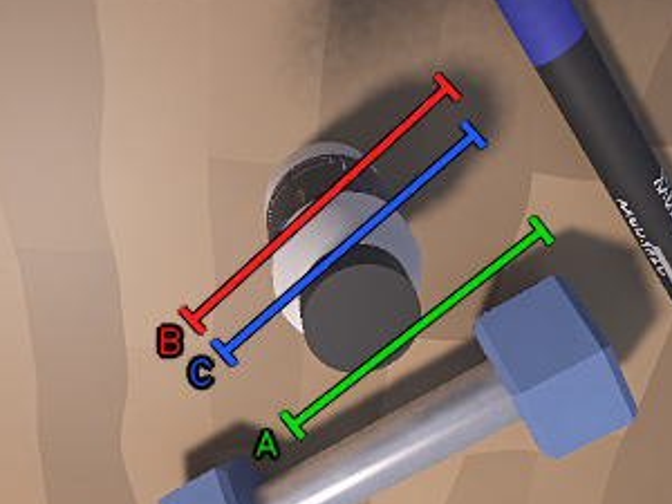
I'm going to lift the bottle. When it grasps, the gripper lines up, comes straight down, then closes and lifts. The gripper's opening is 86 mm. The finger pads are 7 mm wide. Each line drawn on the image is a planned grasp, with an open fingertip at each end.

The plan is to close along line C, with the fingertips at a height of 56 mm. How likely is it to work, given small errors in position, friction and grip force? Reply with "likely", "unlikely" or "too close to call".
likely
